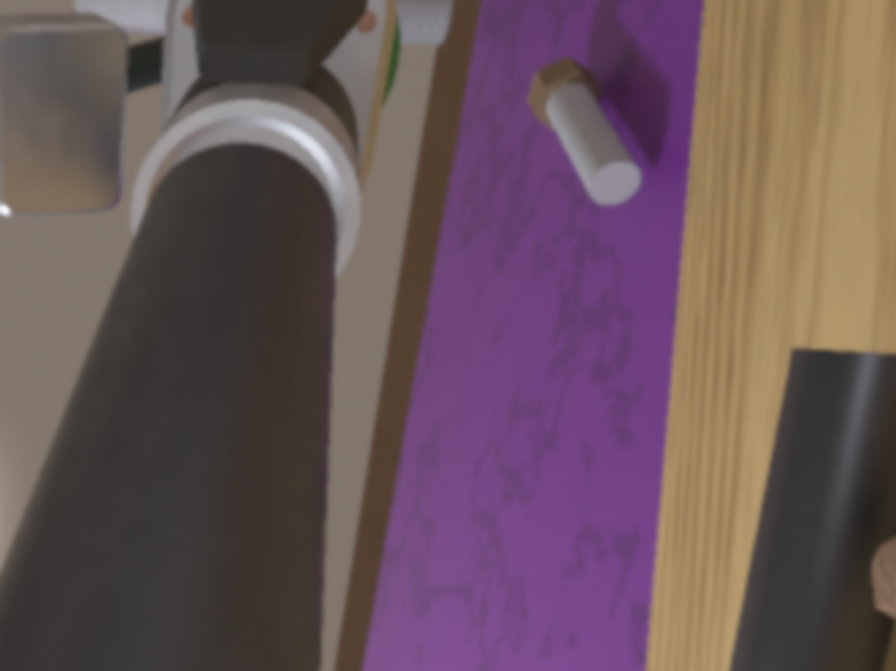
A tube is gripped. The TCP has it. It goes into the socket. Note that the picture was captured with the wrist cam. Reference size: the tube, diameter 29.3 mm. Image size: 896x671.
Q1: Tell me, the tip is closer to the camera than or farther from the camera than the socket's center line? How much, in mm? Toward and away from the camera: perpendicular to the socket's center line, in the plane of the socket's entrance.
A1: 5.7 mm closer

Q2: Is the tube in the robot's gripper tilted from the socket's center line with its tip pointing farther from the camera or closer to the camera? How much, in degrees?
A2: 5° closer

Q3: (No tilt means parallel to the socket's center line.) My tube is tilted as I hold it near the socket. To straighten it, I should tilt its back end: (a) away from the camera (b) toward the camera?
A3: b

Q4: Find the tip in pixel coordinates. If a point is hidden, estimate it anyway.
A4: (237, 238)

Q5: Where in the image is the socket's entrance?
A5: (242, 218)

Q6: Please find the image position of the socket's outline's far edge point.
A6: (221, 298)

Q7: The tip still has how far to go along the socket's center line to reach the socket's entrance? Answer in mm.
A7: 26.4 mm

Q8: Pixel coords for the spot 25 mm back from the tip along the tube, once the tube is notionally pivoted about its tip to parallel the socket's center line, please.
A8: (220, 302)

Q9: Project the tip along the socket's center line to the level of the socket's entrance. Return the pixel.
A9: (250, 186)
